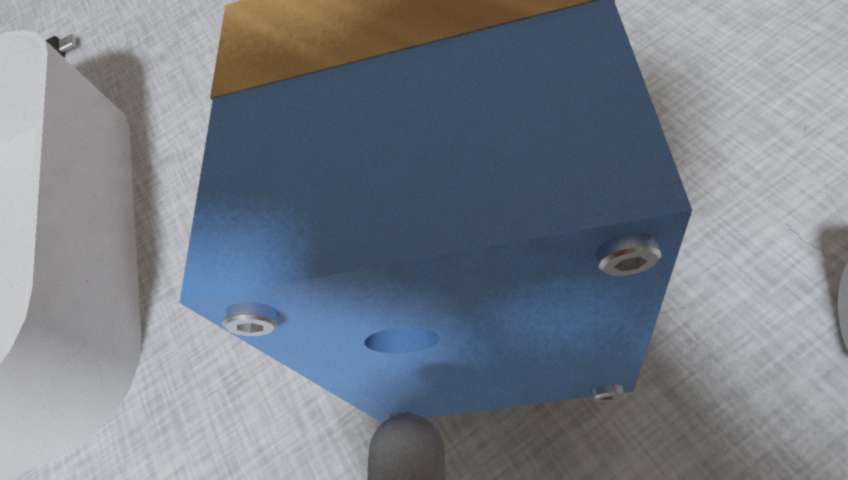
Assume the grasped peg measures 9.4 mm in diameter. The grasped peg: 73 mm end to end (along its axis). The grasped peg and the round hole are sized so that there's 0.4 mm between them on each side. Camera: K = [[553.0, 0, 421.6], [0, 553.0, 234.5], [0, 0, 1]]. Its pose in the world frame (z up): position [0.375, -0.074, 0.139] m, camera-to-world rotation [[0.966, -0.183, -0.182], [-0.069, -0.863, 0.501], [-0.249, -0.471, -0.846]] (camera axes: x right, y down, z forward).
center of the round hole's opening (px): (402, 341)
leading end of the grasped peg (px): (407, 414)
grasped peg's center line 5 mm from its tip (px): (406, 456)
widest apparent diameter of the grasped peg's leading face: 15 px
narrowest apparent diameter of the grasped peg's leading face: 3 px
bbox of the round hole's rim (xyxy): [364, 327, 439, 353]
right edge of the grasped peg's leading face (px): (414, 414)
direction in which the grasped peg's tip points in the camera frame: [0.00, -0.86, 0.52]
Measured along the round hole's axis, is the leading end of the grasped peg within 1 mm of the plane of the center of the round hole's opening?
no
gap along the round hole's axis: 9.8 mm
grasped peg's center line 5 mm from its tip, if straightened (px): (409, 456)
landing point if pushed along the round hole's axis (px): (403, 340)
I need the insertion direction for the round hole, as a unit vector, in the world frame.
[0.00, 1.00, 0.00]
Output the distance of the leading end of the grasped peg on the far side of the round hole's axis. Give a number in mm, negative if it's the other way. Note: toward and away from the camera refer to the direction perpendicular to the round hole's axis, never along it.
-0.2
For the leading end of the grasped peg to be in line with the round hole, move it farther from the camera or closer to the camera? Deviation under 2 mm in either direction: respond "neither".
neither
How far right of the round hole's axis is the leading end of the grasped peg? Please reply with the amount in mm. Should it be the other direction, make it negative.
+0.2
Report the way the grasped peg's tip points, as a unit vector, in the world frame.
[0.06, 1.00, -0.03]
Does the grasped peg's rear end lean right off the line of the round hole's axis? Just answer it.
no
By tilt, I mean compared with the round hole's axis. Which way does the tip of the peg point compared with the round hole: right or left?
Right
